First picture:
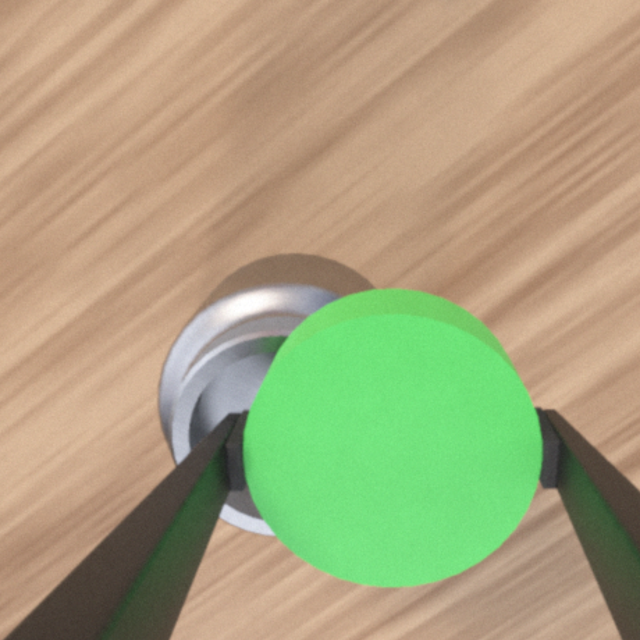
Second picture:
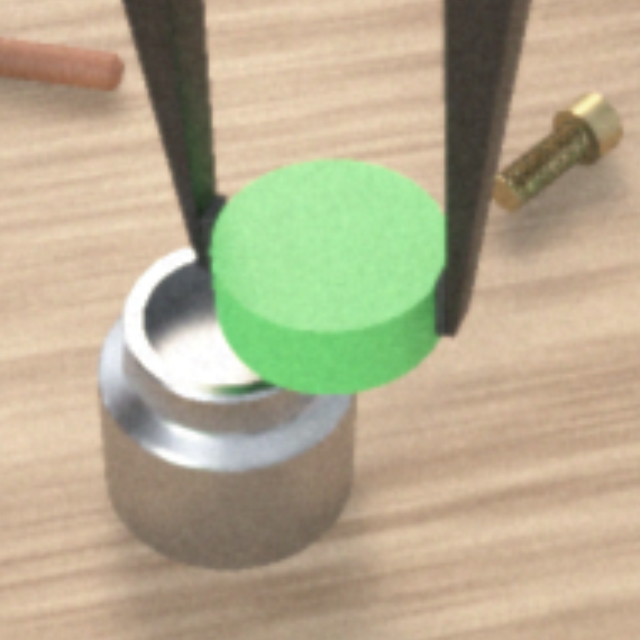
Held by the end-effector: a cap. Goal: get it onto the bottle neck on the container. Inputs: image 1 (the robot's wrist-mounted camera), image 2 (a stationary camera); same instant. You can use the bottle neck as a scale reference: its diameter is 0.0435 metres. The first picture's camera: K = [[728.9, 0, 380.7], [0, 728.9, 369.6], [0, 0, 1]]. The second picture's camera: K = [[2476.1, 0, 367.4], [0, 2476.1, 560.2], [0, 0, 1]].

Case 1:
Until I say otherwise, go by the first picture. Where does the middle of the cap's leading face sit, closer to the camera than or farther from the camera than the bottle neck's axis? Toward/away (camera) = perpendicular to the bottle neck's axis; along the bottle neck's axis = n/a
closer

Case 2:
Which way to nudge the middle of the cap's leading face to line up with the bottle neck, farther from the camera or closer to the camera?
farther
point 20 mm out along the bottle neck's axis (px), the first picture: x=273, y=489
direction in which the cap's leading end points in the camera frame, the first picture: [0.01, -0.31, 0.95]
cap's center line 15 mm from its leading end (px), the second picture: x=331, y=256
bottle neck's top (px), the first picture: x=282, y=440
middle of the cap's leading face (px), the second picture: x=333, y=308
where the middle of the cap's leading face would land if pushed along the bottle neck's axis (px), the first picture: x=389, y=404

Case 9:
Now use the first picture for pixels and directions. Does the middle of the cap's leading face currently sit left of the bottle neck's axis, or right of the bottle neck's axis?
right
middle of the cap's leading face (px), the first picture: x=391, y=415
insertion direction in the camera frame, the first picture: [-0.05, -0.32, 0.95]

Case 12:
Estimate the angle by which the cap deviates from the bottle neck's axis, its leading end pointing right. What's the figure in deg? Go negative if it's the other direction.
4

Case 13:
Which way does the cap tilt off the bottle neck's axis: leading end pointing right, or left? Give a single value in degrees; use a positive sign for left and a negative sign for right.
-4
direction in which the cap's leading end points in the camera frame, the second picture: [0.02, 0.60, 0.80]
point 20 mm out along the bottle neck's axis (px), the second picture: x=226, y=251
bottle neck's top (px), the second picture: x=227, y=317
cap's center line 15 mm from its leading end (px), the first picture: x=392, y=449
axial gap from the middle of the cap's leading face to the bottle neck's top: 5.3 mm
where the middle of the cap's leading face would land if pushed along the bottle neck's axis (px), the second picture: x=332, y=325

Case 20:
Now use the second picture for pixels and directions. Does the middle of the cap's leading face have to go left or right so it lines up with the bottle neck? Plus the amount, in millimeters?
left, 21.6 mm

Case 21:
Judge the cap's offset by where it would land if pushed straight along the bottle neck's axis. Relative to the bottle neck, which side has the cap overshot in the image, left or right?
Right
